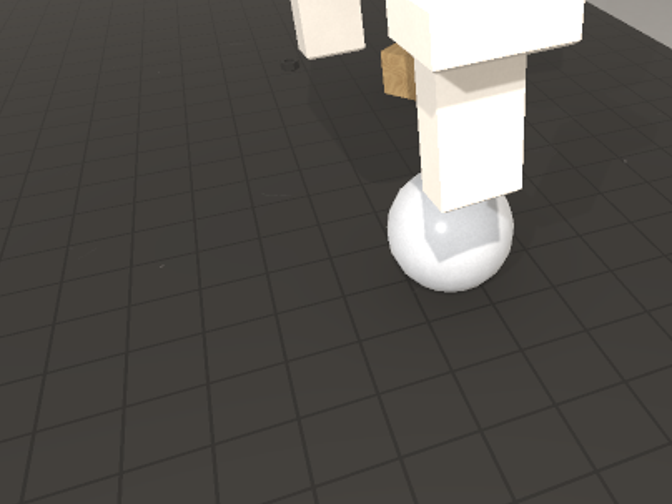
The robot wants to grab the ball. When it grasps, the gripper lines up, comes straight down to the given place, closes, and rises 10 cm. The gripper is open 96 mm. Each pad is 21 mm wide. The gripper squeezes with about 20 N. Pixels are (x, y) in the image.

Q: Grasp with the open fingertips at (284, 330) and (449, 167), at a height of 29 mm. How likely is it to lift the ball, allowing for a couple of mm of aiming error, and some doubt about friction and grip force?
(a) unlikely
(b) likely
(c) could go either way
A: c
